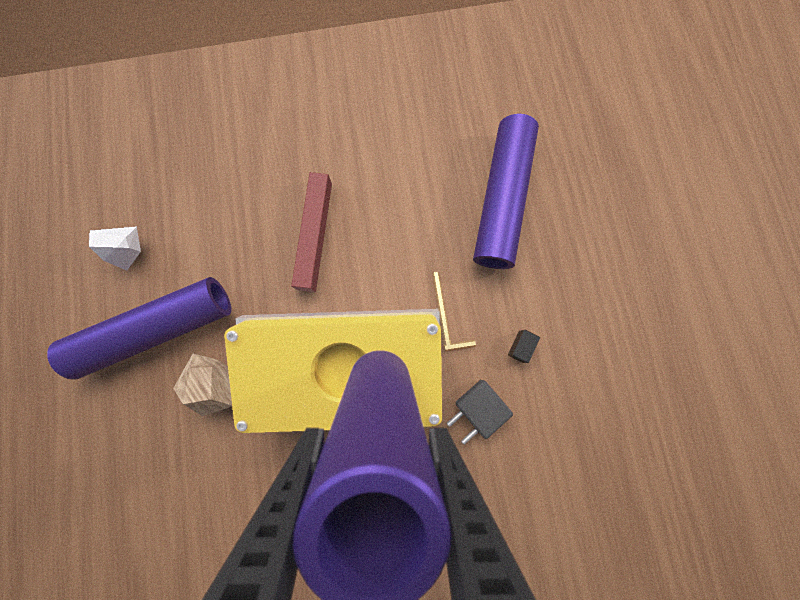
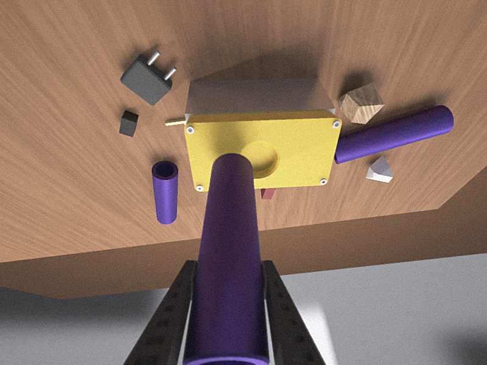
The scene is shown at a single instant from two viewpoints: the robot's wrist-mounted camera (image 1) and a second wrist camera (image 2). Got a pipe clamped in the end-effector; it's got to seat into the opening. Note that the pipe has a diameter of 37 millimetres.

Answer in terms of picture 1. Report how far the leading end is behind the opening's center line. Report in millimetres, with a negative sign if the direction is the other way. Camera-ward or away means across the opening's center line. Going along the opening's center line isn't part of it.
-8

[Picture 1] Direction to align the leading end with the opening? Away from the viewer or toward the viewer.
Away

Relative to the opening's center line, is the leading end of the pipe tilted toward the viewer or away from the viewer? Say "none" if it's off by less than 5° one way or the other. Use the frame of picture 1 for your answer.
Away

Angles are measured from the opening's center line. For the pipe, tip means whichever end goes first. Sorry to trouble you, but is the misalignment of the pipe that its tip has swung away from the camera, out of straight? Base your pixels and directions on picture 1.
Yes
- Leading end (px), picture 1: x=379, y=380
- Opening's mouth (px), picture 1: x=342, y=373
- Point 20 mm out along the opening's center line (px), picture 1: x=336, y=385
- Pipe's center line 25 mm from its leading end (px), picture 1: x=379, y=393
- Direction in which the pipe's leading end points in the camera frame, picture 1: [-0.05, -0.05, 1.00]
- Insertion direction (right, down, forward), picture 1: [-0.01, -0.15, 0.99]
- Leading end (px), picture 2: x=232, y=170
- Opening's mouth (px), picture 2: x=258, y=161
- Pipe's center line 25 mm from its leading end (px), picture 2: x=231, y=188
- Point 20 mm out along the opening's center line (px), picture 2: x=261, y=172
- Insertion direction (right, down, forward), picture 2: [-0.07, -0.56, 0.82]
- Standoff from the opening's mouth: 15 mm
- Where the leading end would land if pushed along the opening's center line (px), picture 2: x=232, y=162
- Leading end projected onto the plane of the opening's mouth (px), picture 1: x=381, y=371
